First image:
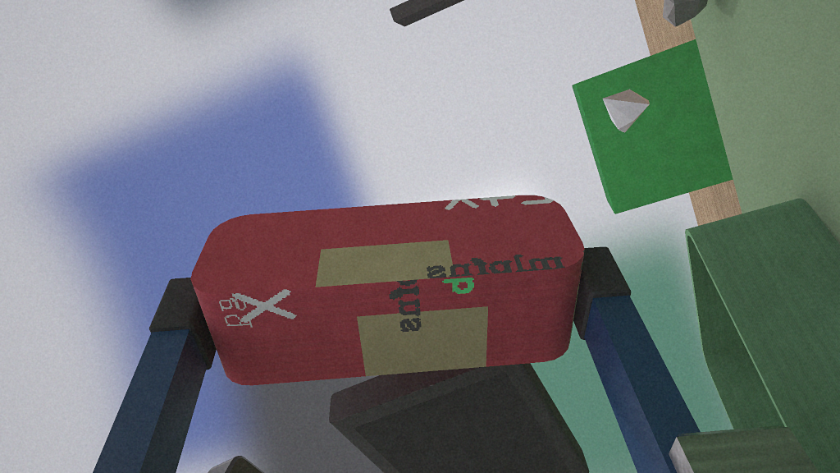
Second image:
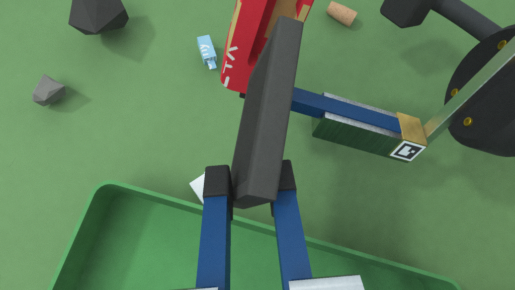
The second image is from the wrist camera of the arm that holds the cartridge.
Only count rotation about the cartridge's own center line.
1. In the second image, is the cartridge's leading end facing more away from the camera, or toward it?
away
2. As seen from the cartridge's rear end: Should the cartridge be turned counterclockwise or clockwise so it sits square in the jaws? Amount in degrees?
15° counterclockwise
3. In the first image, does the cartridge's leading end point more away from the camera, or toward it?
toward
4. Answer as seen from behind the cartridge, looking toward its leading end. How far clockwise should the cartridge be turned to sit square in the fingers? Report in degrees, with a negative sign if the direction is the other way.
-15
